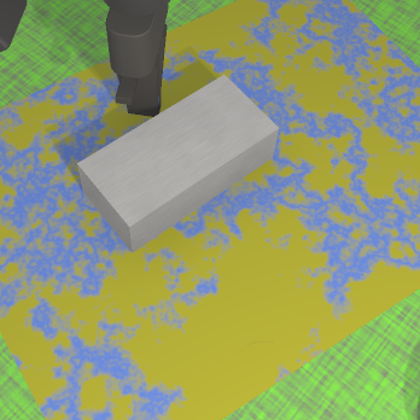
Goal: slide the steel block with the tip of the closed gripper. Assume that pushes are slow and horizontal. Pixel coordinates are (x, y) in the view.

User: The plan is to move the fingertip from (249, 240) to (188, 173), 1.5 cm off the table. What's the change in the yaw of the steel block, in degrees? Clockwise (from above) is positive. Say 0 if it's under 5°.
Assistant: 0
